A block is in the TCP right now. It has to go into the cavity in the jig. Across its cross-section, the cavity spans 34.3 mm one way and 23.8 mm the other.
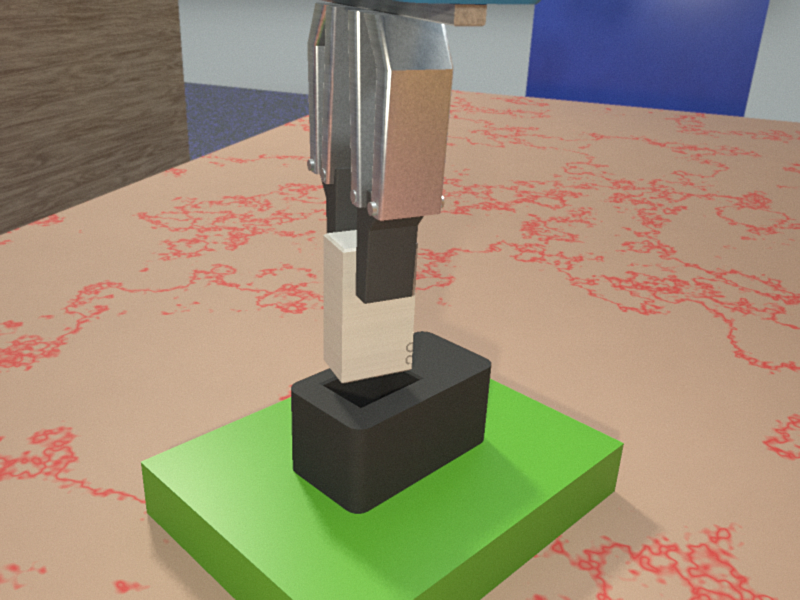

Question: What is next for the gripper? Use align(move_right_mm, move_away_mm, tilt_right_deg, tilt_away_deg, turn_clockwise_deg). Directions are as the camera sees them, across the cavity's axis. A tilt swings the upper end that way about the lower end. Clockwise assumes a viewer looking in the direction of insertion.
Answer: align(2.2, 4.3, 0, 0, -19)
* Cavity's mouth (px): (372, 380)
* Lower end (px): (367, 366)
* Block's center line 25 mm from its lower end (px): (368, 310)
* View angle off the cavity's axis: 60°
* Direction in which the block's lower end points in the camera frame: [-0.04, 0.91, 0.41]
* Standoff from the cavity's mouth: 9.2 mm
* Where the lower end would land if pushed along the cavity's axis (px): (366, 385)
